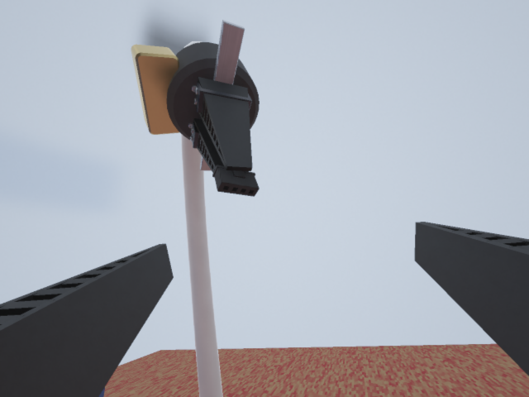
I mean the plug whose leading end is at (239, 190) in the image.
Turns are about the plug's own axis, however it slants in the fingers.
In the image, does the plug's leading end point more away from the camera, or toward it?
Toward

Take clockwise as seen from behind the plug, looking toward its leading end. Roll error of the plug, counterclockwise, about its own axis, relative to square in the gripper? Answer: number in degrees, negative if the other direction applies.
9.7
